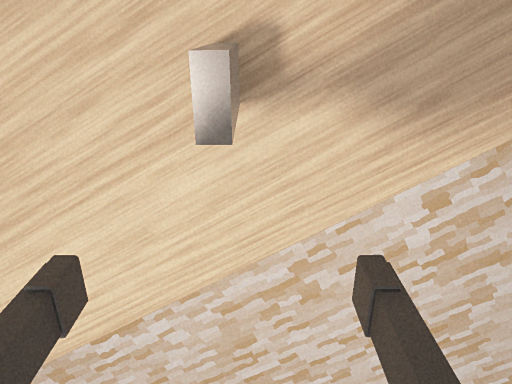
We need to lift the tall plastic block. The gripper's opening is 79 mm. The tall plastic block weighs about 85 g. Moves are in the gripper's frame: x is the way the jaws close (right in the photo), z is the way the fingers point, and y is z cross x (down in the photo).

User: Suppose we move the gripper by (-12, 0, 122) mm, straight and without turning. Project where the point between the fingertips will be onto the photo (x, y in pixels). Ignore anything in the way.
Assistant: (216, 153)

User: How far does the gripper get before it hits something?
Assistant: All the way
